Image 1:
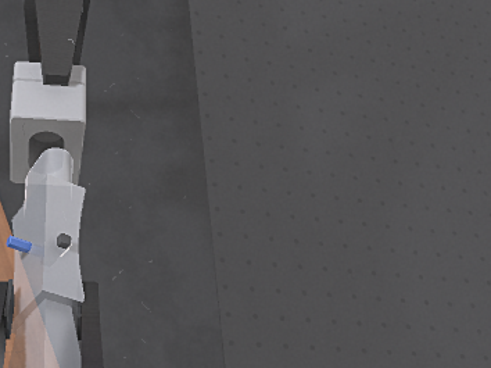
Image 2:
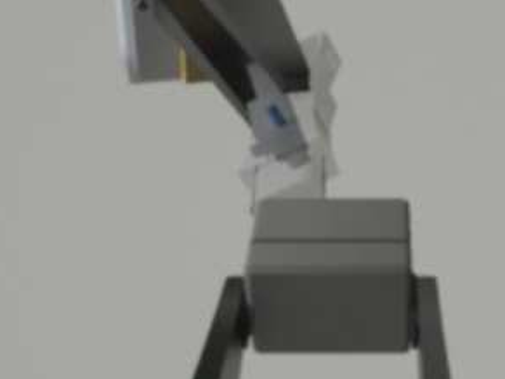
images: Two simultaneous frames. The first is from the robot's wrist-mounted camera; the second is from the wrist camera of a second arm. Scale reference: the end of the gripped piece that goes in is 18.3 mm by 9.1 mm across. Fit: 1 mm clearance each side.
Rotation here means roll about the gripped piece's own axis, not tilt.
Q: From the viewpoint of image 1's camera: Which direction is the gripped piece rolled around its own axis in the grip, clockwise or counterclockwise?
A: Clockwise

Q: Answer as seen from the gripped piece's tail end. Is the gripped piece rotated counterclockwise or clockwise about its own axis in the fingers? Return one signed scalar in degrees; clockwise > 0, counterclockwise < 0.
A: 29.7

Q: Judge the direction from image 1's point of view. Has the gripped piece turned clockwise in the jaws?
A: Yes

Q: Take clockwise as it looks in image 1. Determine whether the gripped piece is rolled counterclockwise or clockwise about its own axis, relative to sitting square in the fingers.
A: Clockwise
